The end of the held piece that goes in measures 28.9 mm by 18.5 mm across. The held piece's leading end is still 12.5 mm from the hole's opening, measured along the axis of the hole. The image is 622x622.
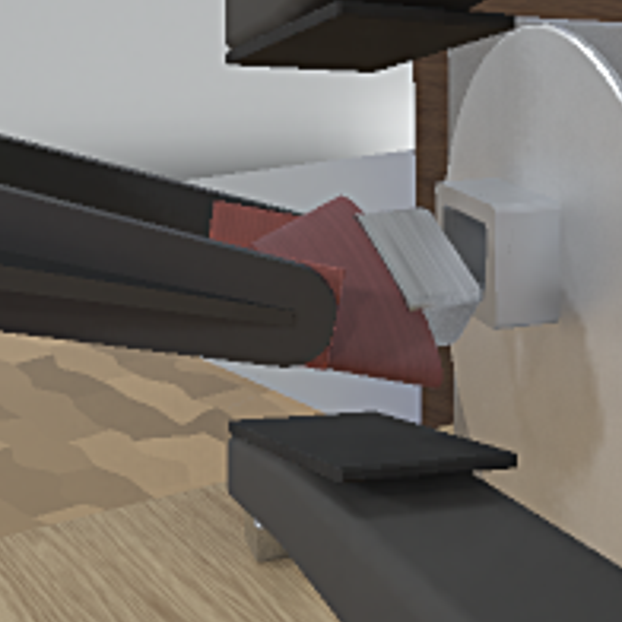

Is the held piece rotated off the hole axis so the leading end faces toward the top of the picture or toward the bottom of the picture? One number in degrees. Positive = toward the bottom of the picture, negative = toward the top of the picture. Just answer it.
-2
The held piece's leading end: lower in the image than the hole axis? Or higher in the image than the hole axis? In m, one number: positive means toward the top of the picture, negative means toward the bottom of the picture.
-0.0052
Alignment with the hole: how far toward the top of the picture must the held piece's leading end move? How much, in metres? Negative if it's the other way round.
0.0052
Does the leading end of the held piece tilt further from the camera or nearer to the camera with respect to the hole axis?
further
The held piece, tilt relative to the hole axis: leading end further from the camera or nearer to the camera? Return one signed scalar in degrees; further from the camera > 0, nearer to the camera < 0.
10
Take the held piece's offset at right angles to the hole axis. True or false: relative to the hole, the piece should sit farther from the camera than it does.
True
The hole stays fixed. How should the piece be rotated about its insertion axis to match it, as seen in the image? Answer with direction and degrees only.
counterclockwise 32 degrees
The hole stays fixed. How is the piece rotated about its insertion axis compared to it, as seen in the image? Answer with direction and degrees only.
clockwise 32 degrees
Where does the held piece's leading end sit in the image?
(443, 278)
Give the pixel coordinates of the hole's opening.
(464, 252)
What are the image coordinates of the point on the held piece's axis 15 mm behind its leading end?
(380, 287)
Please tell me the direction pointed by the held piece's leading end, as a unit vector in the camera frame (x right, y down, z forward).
[0.90, -0.11, 0.42]
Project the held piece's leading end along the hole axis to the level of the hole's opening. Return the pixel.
(497, 272)
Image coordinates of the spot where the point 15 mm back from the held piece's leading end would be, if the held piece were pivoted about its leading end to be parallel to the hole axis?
(376, 285)
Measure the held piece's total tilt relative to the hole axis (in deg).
10°
